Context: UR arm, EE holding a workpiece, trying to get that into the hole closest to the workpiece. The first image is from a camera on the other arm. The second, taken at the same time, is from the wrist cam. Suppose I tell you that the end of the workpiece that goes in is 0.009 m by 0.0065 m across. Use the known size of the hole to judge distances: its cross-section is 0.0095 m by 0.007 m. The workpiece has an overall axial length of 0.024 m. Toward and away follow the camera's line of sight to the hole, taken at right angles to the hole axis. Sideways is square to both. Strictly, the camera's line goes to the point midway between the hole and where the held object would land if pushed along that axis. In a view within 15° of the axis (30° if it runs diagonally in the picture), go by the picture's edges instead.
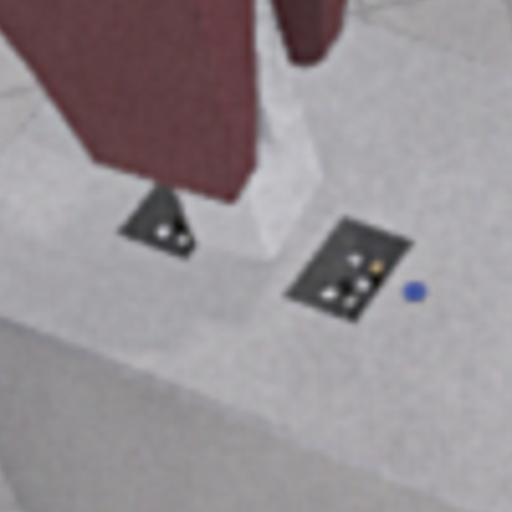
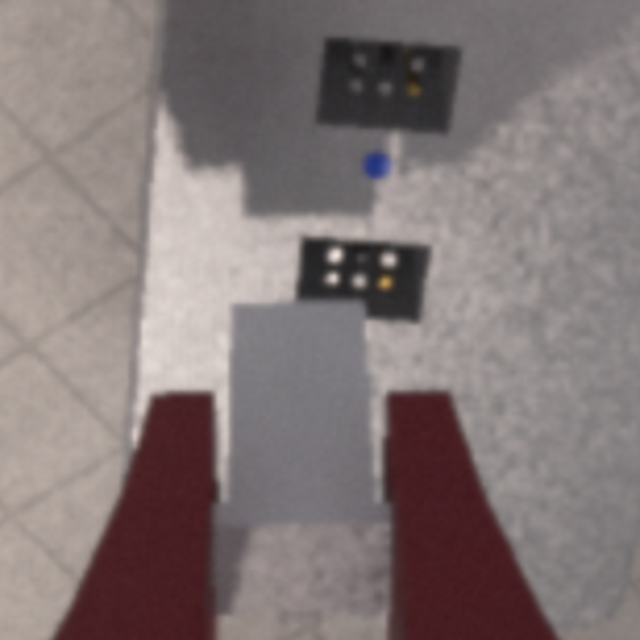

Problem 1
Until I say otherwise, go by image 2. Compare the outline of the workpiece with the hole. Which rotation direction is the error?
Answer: Counterclockwise
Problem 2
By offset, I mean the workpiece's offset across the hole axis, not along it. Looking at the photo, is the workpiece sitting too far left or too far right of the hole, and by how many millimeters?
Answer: Too far left, 4.7 mm
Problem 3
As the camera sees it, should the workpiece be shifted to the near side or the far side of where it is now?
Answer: the far side
